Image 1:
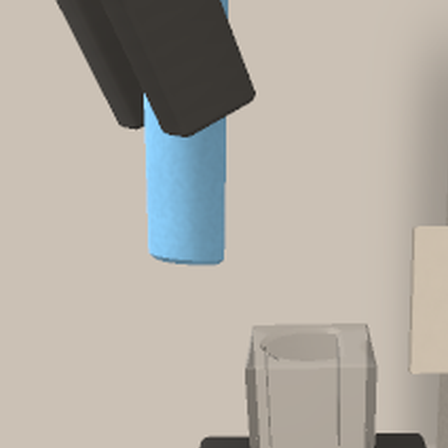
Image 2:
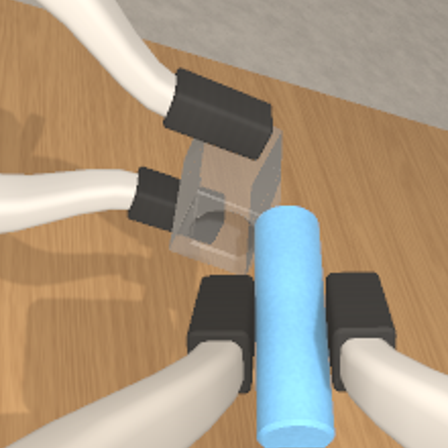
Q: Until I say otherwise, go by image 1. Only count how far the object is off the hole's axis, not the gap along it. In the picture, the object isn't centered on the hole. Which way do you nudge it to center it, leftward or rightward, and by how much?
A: Rightward, 15.5 mm

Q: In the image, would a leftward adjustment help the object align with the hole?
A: No

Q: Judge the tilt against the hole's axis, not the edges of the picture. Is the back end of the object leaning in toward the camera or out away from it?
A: away

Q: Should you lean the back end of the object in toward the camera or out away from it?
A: toward

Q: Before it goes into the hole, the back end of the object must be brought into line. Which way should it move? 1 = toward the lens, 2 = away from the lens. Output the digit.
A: 1

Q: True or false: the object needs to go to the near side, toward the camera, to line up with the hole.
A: True

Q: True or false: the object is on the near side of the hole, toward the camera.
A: False

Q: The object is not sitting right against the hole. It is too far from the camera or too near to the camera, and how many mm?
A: Too far from the camera, by 7.5 mm.

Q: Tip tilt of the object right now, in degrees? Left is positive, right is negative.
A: +6°
